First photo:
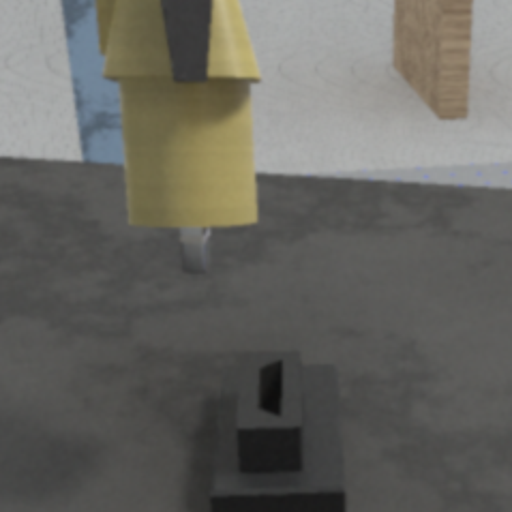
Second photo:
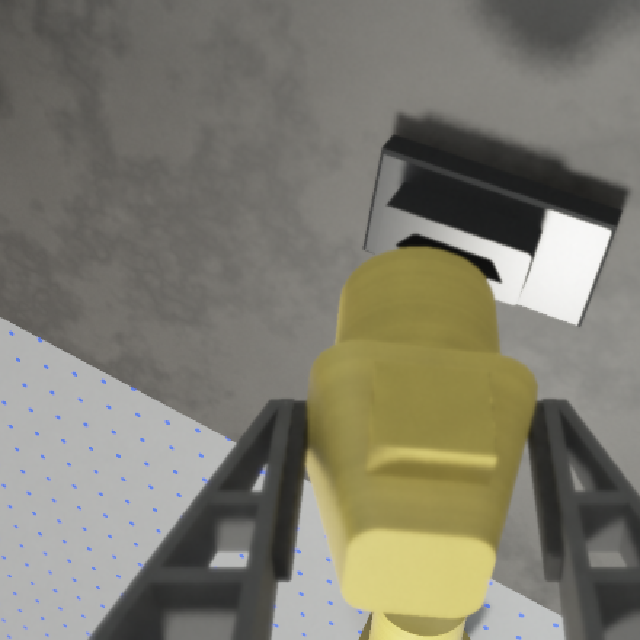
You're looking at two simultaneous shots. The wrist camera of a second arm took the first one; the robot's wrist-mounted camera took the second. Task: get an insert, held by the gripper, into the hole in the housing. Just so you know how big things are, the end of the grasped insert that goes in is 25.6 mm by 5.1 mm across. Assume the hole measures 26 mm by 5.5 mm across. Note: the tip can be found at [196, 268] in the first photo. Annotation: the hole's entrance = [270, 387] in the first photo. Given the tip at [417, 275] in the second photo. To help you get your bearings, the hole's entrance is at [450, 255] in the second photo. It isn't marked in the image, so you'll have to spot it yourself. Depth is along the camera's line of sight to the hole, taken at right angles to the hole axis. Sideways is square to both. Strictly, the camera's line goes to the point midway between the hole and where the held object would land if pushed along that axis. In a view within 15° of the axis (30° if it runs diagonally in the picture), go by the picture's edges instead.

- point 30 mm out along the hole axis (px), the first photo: [264, 269]
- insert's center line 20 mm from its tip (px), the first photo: [190, 174]
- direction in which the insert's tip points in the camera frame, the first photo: [0.00, 0.97, 0.24]
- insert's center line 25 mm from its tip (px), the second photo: [417, 361]
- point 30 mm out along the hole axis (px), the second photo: [407, 331]
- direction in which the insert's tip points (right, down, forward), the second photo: [0.00, -0.57, 0.83]
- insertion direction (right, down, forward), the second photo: [0.32, -0.50, 0.81]
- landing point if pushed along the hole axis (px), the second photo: [462, 202]
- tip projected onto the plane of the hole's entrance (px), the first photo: [207, 389]
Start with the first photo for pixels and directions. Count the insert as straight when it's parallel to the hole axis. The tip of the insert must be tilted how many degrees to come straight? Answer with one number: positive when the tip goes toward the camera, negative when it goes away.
-18.7°
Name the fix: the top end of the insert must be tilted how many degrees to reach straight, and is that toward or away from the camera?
18.7 degrees toward the camera
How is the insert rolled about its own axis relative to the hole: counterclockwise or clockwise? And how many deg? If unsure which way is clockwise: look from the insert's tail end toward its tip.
2.8 deg counterclockwise
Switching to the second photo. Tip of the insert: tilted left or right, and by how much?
Left by 18.0°
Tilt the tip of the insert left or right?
Right
